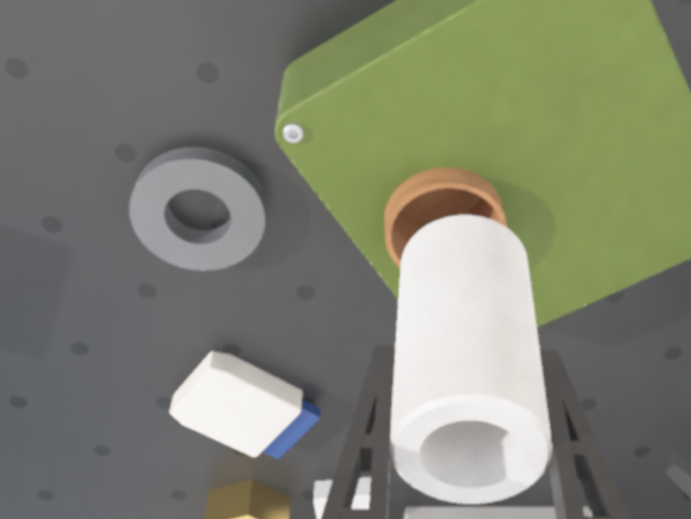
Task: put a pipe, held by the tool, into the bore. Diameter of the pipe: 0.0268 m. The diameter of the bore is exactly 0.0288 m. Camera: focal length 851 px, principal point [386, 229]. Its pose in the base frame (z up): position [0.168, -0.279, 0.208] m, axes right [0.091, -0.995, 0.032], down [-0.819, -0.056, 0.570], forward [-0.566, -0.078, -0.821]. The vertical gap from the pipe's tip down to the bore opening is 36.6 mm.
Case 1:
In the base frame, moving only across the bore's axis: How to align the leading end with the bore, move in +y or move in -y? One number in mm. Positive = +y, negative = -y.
-1.7
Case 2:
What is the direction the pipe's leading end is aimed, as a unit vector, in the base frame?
[0.02, -0.08, -1.00]
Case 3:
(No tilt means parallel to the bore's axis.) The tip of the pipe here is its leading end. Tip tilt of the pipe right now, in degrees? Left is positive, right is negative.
-5°
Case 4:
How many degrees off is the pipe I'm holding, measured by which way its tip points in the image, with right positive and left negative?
5°
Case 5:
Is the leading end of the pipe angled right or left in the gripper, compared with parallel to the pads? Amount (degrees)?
1 degree right
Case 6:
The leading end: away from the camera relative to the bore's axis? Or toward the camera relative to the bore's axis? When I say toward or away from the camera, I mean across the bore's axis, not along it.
toward
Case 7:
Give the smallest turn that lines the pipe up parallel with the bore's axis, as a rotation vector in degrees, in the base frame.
[5, 1, 0]
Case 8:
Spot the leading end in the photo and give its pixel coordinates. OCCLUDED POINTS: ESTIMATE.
[464, 267]
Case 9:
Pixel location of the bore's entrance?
[446, 235]
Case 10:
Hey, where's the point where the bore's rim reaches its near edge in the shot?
[438, 189]
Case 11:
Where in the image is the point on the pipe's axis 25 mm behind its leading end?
[466, 348]
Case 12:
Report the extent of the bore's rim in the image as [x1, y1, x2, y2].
[391, 188, 501, 278]
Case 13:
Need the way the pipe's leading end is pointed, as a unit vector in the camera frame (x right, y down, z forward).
[0.05, -0.58, 0.81]
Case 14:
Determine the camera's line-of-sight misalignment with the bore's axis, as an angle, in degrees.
36
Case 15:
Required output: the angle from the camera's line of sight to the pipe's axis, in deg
38
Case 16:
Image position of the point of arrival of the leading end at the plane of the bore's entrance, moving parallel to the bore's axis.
[448, 177]
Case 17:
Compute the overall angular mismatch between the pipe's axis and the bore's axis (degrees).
5
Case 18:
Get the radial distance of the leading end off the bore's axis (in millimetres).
17.4
